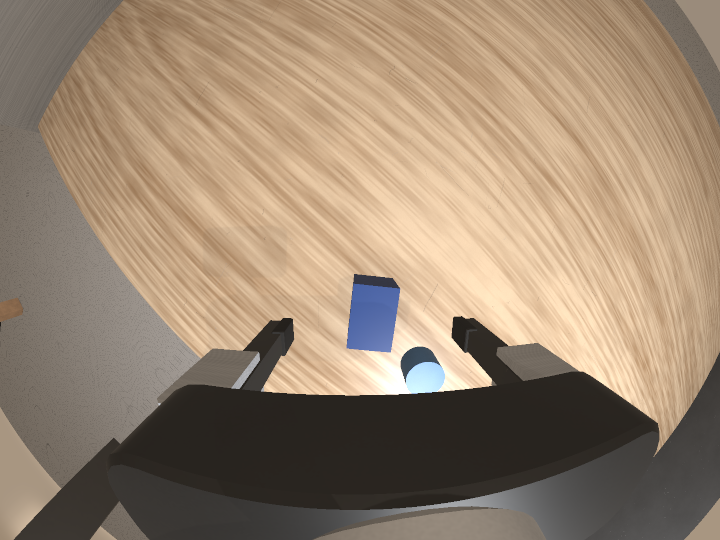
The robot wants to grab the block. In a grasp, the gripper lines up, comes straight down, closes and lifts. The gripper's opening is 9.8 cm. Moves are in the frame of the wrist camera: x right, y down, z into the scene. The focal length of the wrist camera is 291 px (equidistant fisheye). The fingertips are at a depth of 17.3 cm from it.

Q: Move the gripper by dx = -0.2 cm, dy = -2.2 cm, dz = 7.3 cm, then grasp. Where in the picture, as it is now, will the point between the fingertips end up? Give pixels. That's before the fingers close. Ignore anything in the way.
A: [367, 286]

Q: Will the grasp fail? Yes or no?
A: No

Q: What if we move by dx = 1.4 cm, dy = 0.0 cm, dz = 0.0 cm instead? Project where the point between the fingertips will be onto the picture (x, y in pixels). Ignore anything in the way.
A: [397, 329]

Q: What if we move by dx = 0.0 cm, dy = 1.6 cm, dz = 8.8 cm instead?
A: [369, 326]

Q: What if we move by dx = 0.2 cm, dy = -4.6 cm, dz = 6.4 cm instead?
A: [372, 258]

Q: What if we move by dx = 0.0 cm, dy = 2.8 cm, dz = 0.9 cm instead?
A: [373, 369]
